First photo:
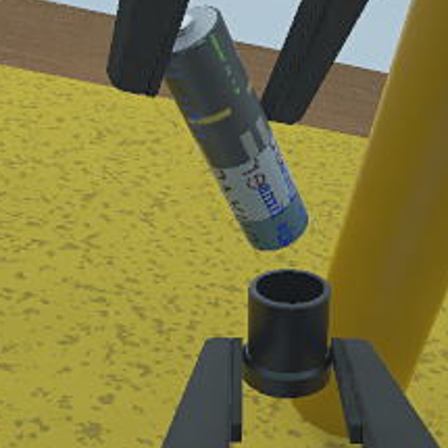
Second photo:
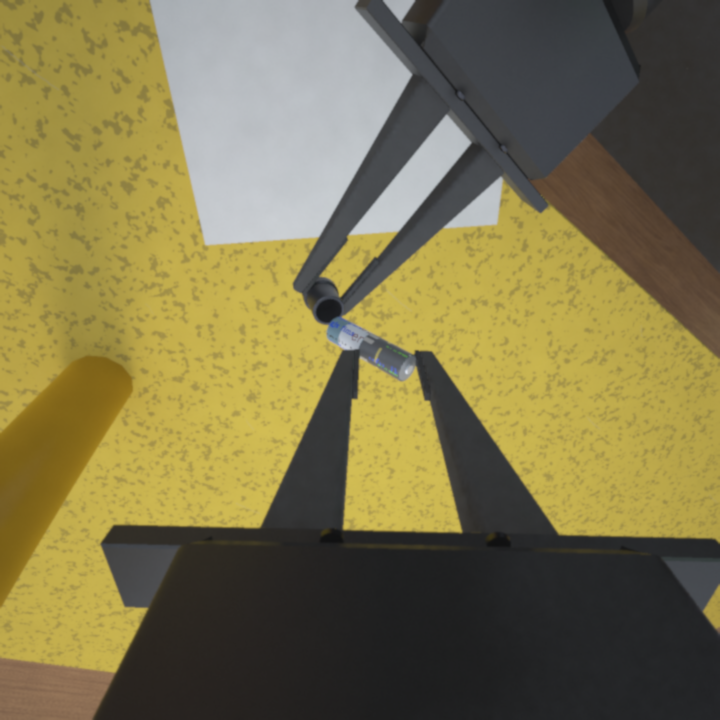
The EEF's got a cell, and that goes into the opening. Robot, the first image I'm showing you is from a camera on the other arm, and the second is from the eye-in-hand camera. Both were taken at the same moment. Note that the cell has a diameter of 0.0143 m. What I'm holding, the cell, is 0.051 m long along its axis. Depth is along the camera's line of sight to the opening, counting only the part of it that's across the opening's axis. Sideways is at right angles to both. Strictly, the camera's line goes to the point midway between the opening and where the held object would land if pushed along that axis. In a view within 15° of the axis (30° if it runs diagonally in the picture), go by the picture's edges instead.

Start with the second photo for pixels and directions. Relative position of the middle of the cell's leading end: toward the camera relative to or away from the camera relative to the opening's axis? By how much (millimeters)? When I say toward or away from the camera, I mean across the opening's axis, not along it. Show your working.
The second photo: tip at (335, 329), opening at (329, 311)
The first photo: tip at (278, 228), opening at (289, 286)
Let g be the gap along the axis, d the offset away from the second photo's camera, and s the offset to the right in the second photo
s ≈ -1.3 mm
In the second photo it looks 10.2 mm out along the axis: 0.53 g + 0.85 d = 10.2
In the first photo it looks 12.7 mm out along the axis: 0.88 g + 0.21 d - 0.42 s = 12.7
Solving: g = 12.9 mm, d = 4.0 mm
=> 4.0 mm away
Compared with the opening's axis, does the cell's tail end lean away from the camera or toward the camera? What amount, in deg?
11° away
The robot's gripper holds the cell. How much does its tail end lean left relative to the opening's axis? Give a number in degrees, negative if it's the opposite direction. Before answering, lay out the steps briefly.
Tip at (335, 329)
50 mm back along its center line: (407, 368)
If it were straight, that would be at (364, 385)
The difference has a component of 47.5 px right
At about 2.17 px/mm, that's 47.5 / 2.17 = 21.9 mm
Its tail end leans asin(21.9 / 50) = 26° that way, so its tip points left
=> -26
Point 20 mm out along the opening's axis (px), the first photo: (293, 202)
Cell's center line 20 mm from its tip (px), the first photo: (245, 158)
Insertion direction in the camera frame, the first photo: [0.01, 0.84, 0.54]
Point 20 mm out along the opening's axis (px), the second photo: (338, 329)
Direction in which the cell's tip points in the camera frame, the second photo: [-0.72, -0.42, 0.56]
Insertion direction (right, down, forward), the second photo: [-0.31, -0.57, 0.77]
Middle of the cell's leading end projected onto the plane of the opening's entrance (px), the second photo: (329, 317)
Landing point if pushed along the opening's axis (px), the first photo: (276, 280)
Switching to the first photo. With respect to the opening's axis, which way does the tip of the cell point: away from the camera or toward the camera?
Away
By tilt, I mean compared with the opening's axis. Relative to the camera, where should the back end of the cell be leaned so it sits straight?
Away from the camera
